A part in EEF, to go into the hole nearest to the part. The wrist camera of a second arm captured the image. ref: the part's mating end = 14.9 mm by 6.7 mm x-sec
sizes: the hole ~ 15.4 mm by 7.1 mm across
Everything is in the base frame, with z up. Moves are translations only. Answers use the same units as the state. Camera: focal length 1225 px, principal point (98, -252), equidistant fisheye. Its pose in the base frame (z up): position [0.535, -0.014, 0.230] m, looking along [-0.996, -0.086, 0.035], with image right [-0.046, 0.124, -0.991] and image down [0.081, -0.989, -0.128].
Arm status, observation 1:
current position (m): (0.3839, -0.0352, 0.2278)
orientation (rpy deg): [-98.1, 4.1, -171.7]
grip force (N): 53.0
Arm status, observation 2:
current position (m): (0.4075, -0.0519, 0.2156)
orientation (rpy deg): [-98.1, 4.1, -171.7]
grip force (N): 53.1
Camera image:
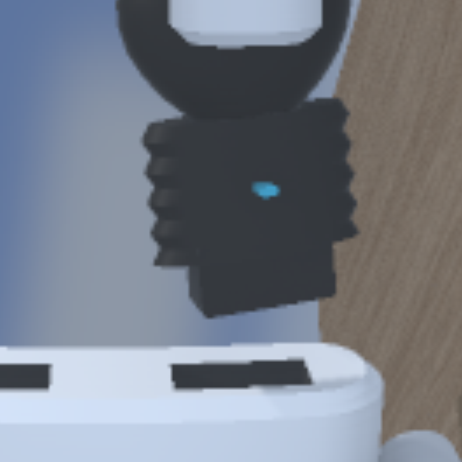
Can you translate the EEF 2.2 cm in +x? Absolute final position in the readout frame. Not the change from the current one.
(0.4295, -0.0519, 0.2156)

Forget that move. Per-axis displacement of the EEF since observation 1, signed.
(0.0236, -0.0167, -0.0122)

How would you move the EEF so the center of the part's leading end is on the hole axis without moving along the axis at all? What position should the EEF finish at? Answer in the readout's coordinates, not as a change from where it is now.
(0.4076, -0.0522, 0.2178)
